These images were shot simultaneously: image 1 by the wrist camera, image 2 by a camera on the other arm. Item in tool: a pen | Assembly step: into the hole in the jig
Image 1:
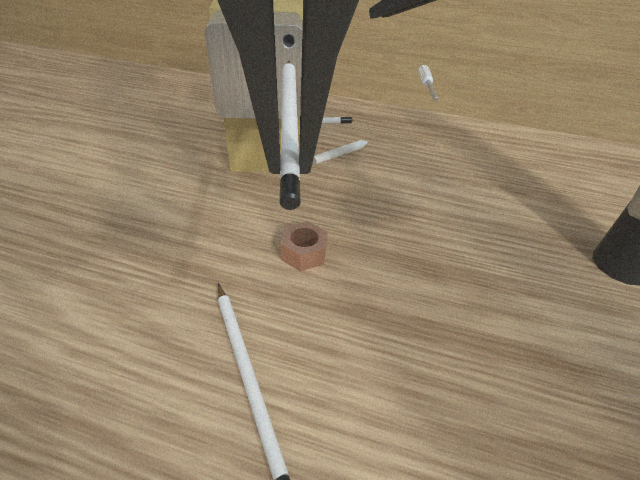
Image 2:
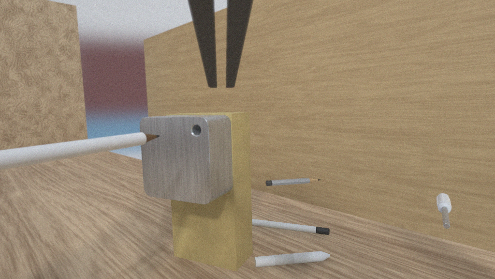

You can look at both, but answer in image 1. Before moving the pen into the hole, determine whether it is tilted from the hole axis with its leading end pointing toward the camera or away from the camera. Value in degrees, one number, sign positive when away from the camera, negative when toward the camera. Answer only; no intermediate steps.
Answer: 0
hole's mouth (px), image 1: (288, 41)
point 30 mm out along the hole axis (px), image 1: (288, 56)
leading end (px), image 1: (288, 61)
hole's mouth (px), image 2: (195, 130)
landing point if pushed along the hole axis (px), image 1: (288, 41)
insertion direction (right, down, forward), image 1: [-0.06, -0.68, 0.73]
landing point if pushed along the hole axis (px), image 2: (196, 130)

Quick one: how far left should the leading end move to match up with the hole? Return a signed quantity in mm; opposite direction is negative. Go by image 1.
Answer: 0
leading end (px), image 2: (159, 135)
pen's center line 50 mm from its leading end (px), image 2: (86, 147)

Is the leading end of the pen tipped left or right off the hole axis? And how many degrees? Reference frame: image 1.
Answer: 0°
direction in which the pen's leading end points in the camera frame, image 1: [-0.06, -0.68, 0.73]
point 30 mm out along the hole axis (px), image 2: (169, 134)
